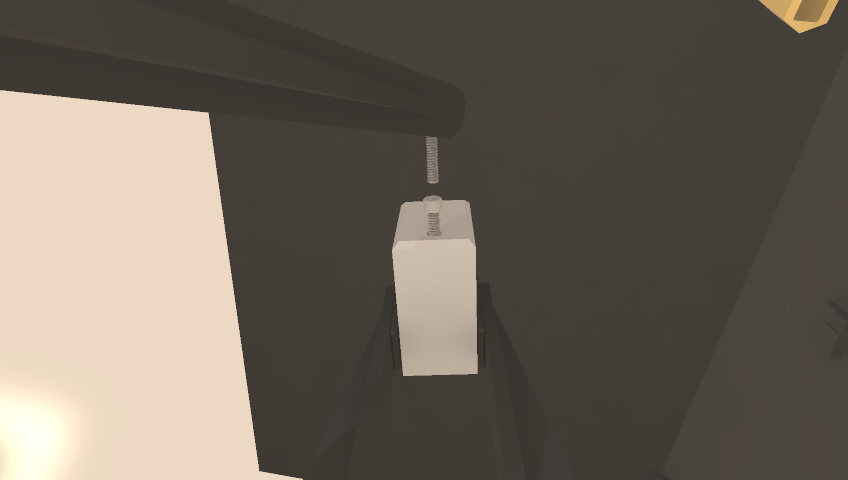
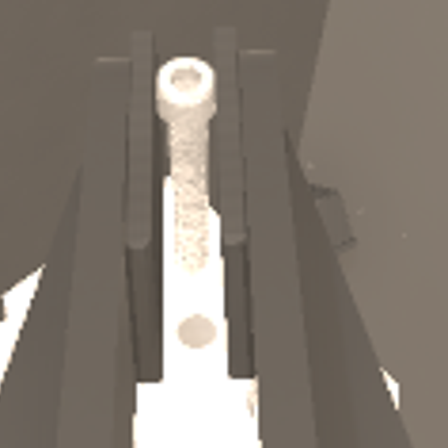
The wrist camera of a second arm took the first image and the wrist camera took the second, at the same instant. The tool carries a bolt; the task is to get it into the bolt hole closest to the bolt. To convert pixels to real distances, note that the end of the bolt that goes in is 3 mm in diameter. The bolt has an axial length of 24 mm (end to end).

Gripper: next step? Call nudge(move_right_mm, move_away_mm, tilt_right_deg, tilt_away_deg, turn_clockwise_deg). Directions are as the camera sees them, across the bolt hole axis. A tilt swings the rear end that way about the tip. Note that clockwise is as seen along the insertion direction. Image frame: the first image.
nudge(0.0, 0.1, -1, 1, 0)
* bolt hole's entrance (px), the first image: (434, 218)
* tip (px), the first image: (433, 181)
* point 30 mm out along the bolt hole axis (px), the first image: (429, 105)
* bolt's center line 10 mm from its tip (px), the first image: (431, 144)
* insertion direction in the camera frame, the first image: [0.05, 0.91, 0.41]
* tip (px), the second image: (192, 261)
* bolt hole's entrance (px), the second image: (196, 329)
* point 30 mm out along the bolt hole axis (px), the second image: (180, 115)
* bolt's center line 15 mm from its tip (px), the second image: (188, 151)
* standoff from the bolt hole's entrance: 10.4 mm
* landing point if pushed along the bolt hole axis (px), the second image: (197, 329)
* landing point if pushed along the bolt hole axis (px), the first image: (434, 218)

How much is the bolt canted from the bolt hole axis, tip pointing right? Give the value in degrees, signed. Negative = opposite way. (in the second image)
-1
